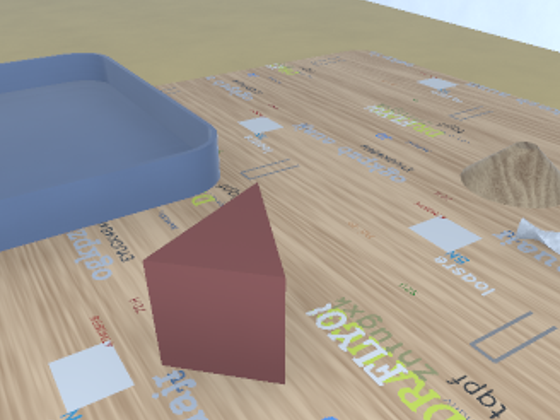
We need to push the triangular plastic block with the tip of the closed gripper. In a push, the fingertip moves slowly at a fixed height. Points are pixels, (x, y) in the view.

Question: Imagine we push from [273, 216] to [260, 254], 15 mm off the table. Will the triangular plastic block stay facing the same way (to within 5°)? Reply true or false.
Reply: true
